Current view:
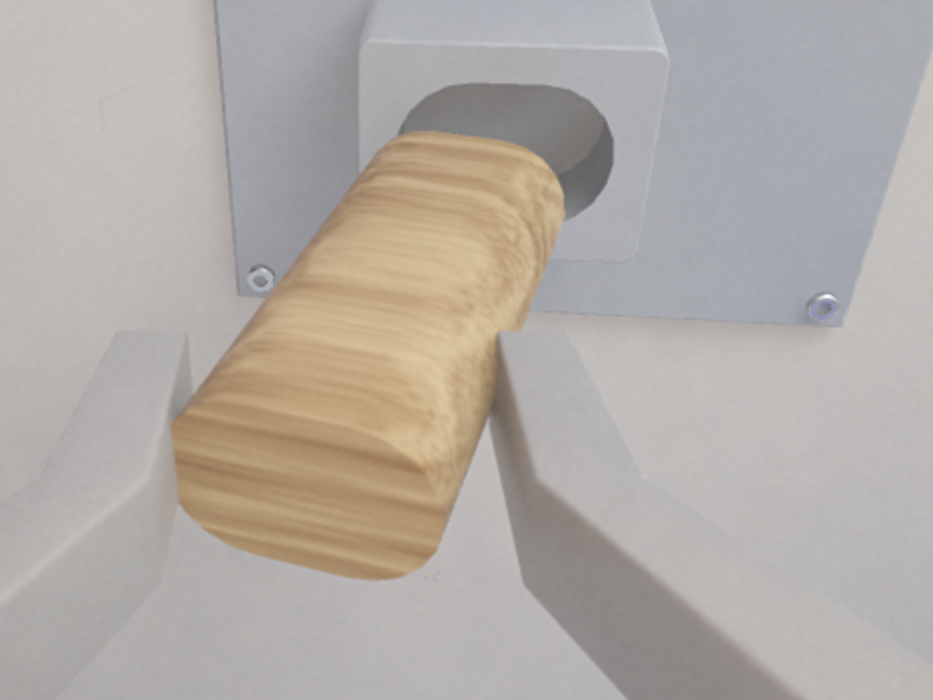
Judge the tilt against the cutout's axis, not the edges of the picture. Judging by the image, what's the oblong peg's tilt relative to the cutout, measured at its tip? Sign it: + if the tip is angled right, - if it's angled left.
12°
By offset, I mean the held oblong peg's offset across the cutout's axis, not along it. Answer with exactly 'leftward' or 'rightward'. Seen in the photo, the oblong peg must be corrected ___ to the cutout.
rightward
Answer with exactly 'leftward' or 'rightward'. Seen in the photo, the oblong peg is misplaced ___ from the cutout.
leftward
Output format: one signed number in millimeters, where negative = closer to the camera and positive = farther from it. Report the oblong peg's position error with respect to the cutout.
3.0
